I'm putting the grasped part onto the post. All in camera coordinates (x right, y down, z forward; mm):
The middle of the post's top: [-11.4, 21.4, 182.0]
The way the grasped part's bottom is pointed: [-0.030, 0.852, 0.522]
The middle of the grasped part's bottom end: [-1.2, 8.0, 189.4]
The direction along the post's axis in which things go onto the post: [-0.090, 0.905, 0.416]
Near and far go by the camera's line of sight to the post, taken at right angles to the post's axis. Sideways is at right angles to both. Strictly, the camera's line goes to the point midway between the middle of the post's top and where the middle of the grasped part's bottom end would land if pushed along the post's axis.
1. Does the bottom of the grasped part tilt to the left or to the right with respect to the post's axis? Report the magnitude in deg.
3° right
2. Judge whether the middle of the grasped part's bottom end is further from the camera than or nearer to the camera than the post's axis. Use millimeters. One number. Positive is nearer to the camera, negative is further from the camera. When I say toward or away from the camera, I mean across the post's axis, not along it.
-12.4
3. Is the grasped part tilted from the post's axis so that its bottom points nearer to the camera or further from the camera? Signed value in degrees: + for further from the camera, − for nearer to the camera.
+7
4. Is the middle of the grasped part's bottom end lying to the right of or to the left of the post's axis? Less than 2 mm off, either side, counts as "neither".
right
